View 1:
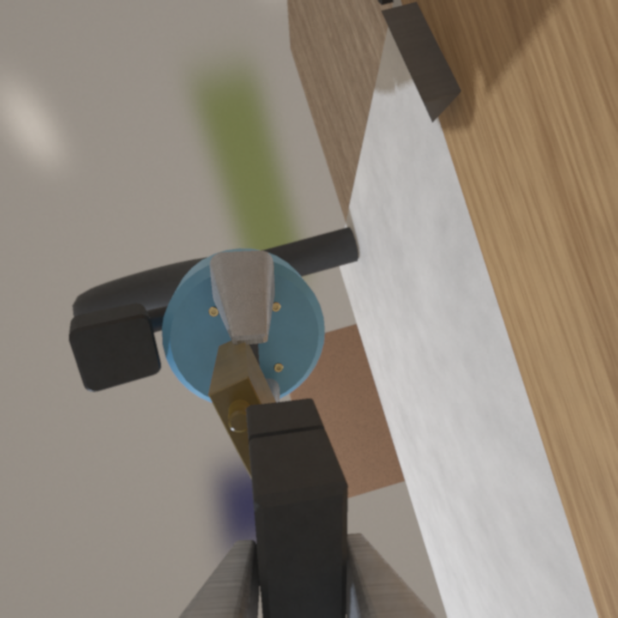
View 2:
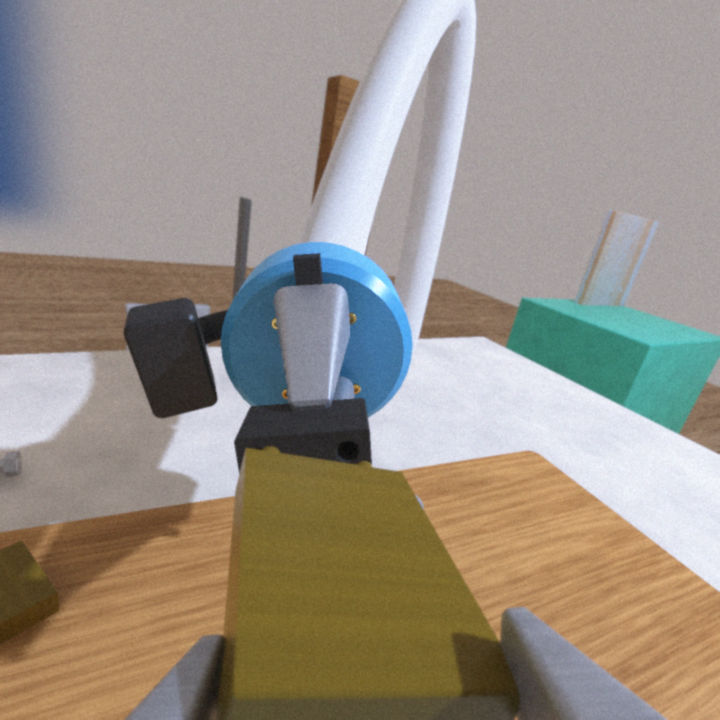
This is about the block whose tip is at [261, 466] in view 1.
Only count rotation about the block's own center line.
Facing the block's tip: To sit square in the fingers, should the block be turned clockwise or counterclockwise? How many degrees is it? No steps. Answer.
clockwise, 20 degrees
